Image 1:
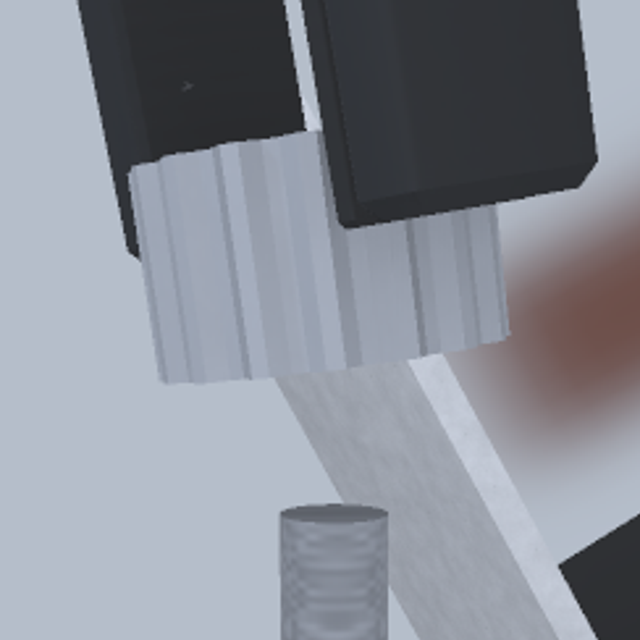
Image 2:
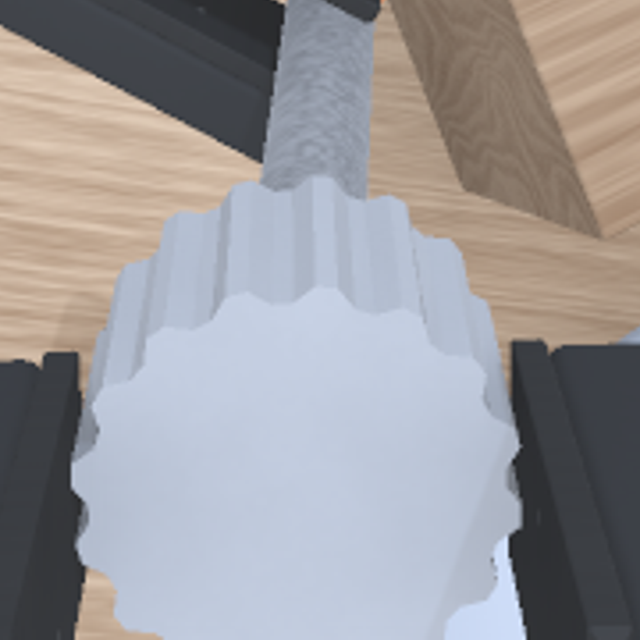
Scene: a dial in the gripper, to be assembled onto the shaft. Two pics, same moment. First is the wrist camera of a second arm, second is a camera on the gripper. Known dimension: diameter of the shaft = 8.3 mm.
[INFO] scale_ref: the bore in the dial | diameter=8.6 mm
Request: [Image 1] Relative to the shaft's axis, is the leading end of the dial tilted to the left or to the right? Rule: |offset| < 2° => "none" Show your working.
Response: Leading end at (334,357)
10 mm back along its center line: (316,220)
If it were straight, that would be at (334,219)
The difference has a component of 17.6 px to the left
At about 13.78 px/mm, that's 17.6 / 13.78 = 1.3 mm
Its tail end leans asin(1.3 / 10) = 7° that way, so its leading end points to the right
So: right

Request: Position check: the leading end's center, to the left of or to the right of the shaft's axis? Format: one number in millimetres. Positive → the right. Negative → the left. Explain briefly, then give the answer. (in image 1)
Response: Leading end at (334,357), shaft at (334,513)
Gap along the axis ≈ 11.7 mm
Pushed straight on, it lands at (334,513)
Its miss has a component of 0.0 px to the right
Scale that way ≈ 13.24 px/mm
Offset = 0.0 / 13.24 = 0.0 mm
So: 0.0

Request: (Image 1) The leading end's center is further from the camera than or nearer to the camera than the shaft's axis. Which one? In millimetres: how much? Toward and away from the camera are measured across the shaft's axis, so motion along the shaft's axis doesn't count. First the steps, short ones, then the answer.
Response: Image 1: leading end at (334,357), shaft at (334,513)
Image 2: leading end at (296,361), shaft at (306,261)
Let g be the gap along the axis, d the offset away from image 1's camera, and s the offset to the right in image 1
s ≈ 0.0 mm
In image 1 it looks 11.5 mm out along the axis: 0.98 g + 0.18 d = 11.5
In image 2 it looks 0.0 mm across the axis (right is positive): 0.9 d - 0.43 s = 0.0
Solving: g = 11.7 mm, d = 0.0 mm
So: 0.0 mm
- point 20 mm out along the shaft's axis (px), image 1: (334,242)
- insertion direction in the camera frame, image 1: [0.00, 0.98, 0.19]
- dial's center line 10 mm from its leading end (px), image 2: (297,447)
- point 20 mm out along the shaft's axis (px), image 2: (288,445)
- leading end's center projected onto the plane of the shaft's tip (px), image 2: (306,261)
